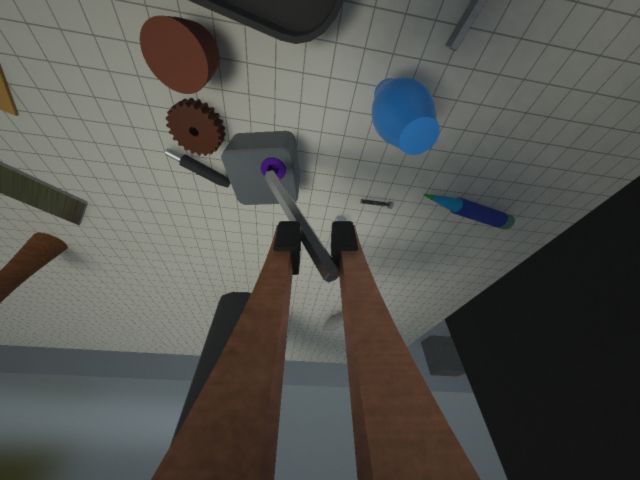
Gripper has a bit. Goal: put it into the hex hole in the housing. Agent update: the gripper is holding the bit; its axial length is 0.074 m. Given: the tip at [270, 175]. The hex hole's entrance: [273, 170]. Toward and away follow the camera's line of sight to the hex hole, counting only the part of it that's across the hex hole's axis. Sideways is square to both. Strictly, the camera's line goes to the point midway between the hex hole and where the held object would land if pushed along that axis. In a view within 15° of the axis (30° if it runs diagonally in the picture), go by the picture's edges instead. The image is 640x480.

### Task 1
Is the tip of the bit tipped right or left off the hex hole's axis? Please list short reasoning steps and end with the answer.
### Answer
Tip at [270, 175]
50 mm back along its center line: [305, 232]
If it were straight, that would be at [251, 241]
The difference has a component of 49.0 px right
At about 2.39 px/mm, that's 49.0 / 2.39 = 20.5 mm
Its tail end leans asin(20.5 / 50) = 24° that way, so its tip points left
Answer: left

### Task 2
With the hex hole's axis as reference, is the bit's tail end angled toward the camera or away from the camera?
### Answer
toward

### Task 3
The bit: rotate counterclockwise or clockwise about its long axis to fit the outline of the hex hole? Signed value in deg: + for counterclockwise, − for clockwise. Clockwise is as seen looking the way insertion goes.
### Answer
3

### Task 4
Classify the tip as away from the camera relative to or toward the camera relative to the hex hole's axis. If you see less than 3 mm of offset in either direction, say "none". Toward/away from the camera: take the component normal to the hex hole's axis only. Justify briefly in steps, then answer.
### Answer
Tip at [270, 175], hex hole at [273, 170]
Gap along the axis ≈ 13.9 mm
Pushed straight in, it lands at [273, 163]
Its miss has a component of 7.0 px toward the camera
Scale that way ≈ 1.4 px/mm
Offset = 7.0 / 1.4 = 5.0 mm
Answer: toward

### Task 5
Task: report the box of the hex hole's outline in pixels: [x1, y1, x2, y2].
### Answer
[267, 165, 278, 175]

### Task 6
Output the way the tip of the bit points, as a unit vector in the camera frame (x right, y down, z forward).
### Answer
[-0.43, -0.64, 0.63]
